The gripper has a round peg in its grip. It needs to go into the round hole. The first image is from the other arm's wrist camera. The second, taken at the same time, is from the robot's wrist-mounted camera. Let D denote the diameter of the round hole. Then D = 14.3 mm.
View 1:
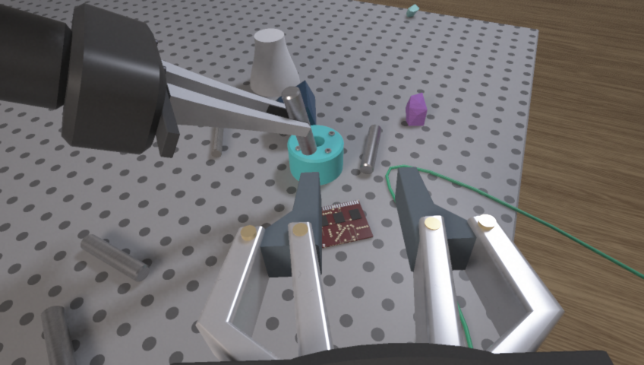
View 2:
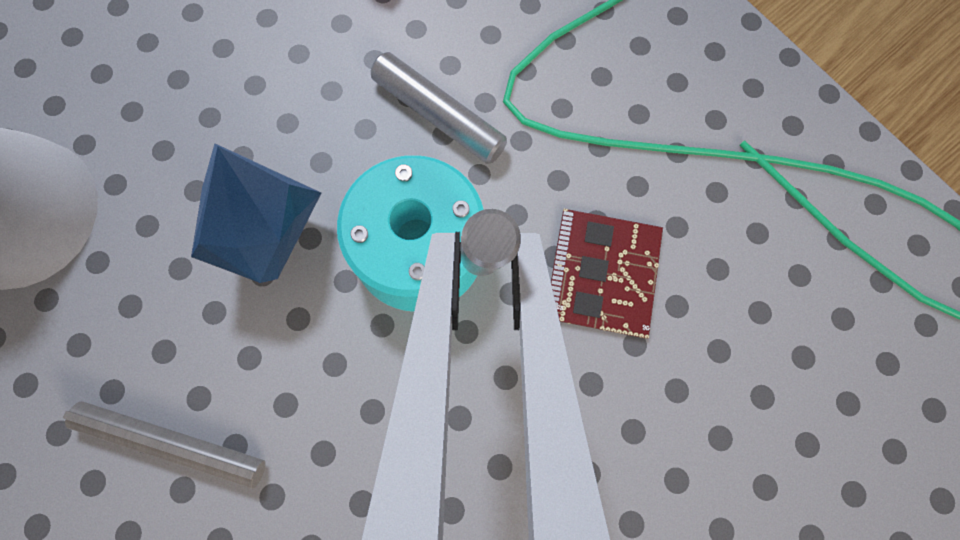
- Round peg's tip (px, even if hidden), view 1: [309, 150]
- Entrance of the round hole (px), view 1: [316, 141]
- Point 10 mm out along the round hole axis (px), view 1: [316, 132]
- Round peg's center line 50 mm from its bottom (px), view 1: [294, 103]
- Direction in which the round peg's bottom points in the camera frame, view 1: [0.19, 0.58, 0.79]
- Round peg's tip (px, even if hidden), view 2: [481, 255]
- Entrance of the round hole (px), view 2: [410, 219]
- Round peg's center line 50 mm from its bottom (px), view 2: [489, 242]
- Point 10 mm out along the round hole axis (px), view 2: [407, 209]
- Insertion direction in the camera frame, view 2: [-0.02, 0.24, 0.97]
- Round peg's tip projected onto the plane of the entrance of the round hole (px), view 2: [480, 266]
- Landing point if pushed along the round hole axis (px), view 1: [310, 163]

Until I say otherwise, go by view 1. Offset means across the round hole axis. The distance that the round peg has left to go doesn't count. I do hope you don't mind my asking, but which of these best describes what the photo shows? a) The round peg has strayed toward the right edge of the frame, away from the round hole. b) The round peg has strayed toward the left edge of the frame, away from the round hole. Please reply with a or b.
b

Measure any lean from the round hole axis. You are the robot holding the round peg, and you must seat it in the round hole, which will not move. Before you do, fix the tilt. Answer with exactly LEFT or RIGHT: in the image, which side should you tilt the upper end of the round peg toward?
RIGHT

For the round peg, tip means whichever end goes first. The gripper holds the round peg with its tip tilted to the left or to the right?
The tip is tilted to the right.

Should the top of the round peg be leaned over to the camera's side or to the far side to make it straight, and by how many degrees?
To the far side, 6 degrees.

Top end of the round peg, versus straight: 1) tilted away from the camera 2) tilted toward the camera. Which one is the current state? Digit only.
2

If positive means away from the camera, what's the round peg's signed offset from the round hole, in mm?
-28.3 mm

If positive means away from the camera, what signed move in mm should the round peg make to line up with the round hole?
+28.3 mm
